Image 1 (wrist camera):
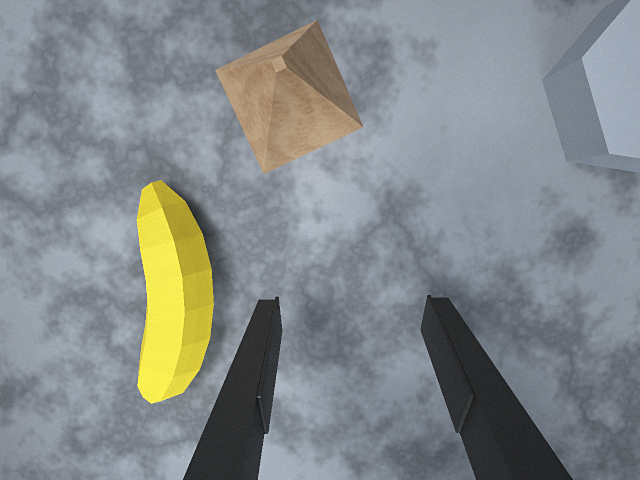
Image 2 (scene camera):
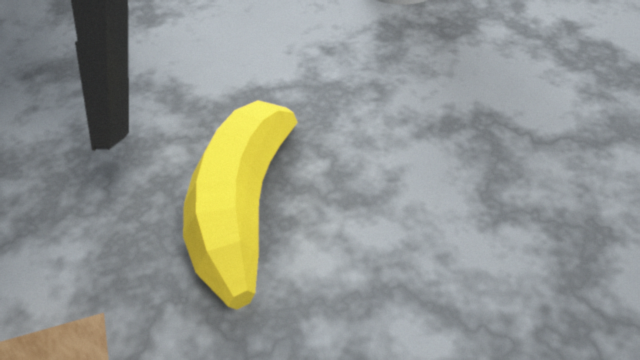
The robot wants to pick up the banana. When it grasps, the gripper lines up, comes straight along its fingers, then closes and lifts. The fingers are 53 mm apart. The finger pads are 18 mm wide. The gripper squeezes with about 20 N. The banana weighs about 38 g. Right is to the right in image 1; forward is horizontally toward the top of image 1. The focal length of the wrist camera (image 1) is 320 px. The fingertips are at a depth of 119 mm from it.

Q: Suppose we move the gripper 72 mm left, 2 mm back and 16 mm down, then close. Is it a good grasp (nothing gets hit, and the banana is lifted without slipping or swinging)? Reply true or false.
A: true

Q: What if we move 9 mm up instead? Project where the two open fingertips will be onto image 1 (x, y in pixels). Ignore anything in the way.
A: (277, 323) and (431, 321)
